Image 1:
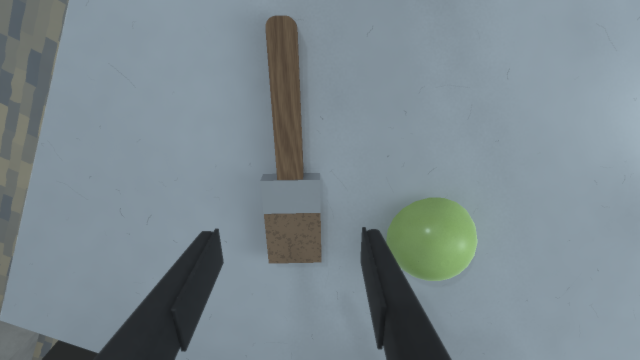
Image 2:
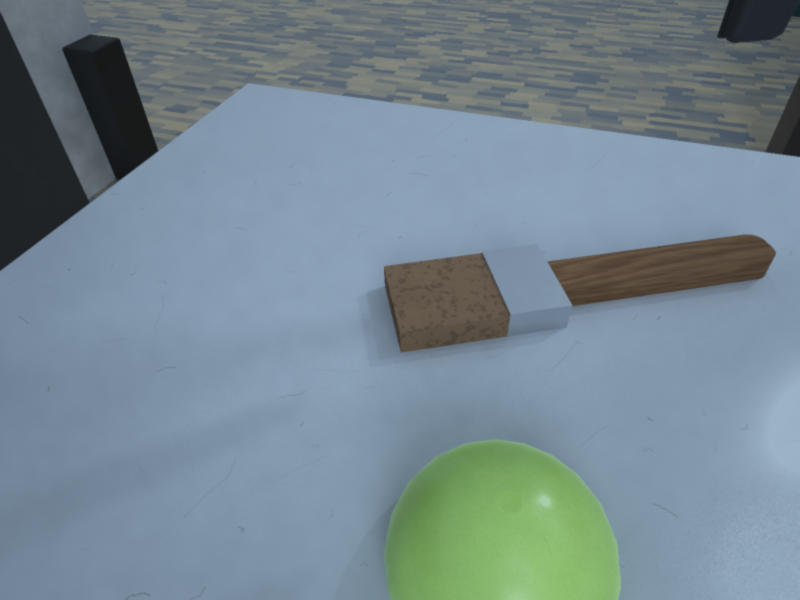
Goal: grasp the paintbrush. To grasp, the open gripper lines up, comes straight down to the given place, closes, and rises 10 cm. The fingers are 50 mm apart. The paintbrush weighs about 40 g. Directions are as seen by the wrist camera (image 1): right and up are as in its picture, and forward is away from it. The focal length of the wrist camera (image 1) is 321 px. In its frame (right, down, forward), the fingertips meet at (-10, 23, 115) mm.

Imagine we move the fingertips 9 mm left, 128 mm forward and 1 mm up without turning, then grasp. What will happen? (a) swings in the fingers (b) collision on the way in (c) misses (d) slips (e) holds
e
